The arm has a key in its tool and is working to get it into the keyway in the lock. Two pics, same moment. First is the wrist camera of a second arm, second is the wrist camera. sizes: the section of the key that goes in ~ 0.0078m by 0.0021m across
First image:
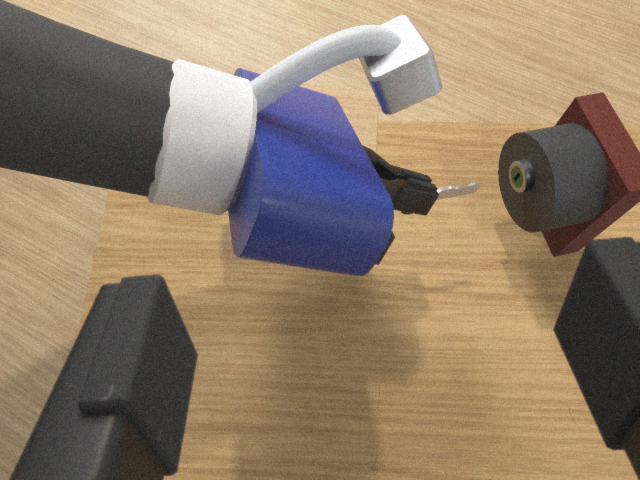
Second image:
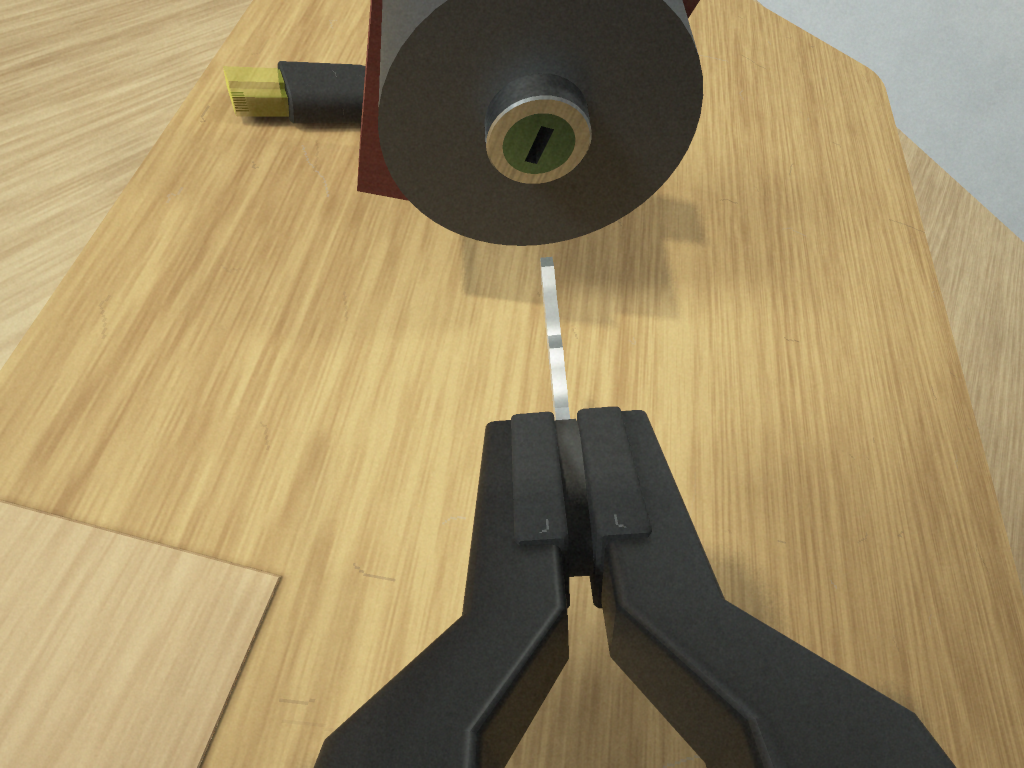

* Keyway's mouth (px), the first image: (517, 177)
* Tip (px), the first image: (478, 186)
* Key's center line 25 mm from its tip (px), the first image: (440, 193)
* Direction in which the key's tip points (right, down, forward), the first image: [0.98, -0.19, 0.09]
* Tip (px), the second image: (546, 261)
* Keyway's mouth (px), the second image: (538, 145)
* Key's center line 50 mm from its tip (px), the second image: (576, 563)
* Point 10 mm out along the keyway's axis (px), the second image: (543, 187)
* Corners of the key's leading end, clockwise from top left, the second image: (540, 257), (552, 256), (552, 264), (540, 265)
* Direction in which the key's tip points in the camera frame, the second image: [-0.06, -0.94, 0.34]
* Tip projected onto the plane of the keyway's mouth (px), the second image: (534, 154)
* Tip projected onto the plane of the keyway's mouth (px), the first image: (515, 178)
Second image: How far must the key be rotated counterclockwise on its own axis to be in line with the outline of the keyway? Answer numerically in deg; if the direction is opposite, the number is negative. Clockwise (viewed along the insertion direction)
-24
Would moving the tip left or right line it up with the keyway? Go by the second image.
Right
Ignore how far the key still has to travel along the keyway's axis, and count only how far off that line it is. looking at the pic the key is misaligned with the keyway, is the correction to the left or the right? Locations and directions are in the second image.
to the right
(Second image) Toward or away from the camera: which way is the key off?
Away from the camera
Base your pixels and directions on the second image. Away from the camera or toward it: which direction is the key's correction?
Toward the camera.
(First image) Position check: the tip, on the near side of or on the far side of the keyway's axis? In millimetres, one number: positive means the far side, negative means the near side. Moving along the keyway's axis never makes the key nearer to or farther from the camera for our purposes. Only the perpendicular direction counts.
2.0
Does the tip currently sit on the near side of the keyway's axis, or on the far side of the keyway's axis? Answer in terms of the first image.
Far side
